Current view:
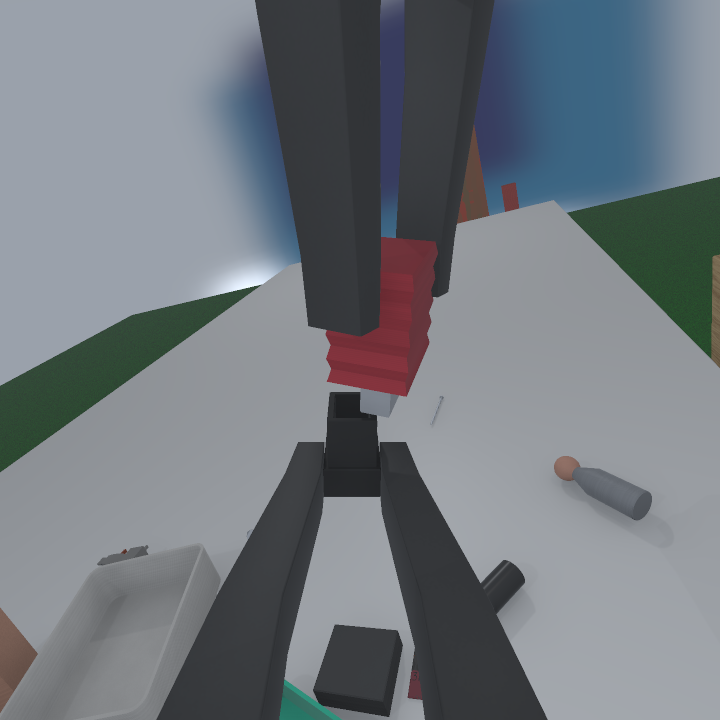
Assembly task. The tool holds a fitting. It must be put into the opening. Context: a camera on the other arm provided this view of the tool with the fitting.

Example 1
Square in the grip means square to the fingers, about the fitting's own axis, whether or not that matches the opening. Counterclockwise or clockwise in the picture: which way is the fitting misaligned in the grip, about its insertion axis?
counterclockwise
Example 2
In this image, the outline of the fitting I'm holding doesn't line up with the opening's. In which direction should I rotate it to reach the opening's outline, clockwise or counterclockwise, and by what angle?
Counterclockwise, 19°.
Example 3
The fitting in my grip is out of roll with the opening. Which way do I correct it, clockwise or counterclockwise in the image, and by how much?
Counterclockwise, by 19°.
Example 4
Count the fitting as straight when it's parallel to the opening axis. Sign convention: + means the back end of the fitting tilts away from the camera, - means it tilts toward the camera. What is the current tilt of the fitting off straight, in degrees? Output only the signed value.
-6
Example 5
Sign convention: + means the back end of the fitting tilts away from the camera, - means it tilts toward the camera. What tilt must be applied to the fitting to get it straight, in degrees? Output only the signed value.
+6
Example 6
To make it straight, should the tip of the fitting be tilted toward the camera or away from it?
The tip should be tilted 6° toward the camera.
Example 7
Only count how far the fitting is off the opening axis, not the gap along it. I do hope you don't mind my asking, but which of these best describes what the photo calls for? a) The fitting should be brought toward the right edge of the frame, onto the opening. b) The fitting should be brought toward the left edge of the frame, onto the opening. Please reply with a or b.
b
